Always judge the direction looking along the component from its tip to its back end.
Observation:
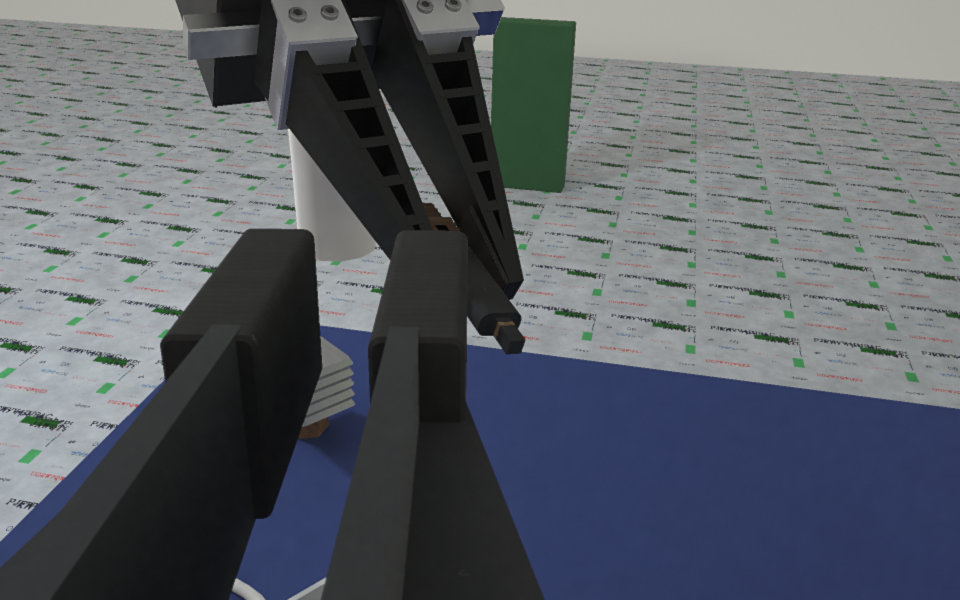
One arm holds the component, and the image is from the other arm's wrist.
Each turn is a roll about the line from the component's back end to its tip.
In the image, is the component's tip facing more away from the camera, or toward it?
Toward

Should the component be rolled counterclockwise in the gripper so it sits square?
Yes
